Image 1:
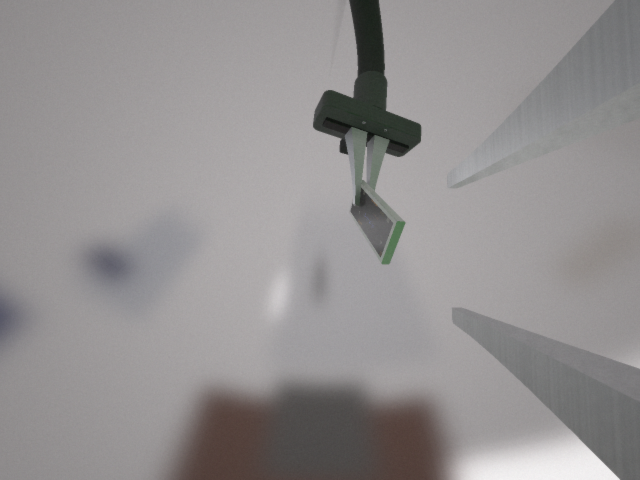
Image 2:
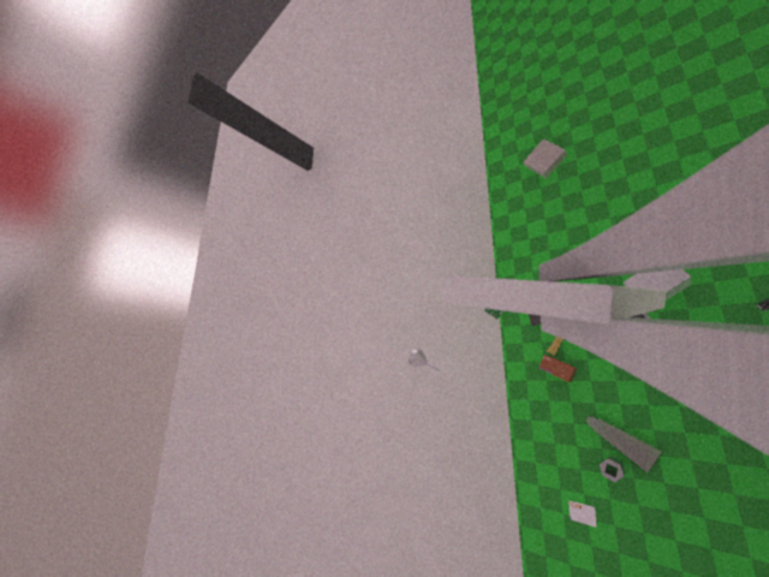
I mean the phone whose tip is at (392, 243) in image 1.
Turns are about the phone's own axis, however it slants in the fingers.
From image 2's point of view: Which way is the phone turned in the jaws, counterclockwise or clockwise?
clockwise
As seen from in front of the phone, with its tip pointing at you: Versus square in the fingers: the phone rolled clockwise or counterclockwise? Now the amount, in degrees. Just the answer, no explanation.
7° counterclockwise
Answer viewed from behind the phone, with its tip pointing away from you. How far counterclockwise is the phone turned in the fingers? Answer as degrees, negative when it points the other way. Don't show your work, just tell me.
-7
